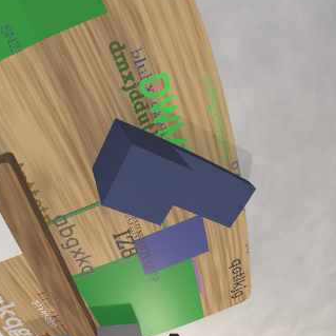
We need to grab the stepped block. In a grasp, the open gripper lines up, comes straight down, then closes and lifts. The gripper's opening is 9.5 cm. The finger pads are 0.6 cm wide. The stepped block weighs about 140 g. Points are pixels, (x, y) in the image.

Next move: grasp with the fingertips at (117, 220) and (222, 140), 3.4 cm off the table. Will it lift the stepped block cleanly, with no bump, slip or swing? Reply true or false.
false
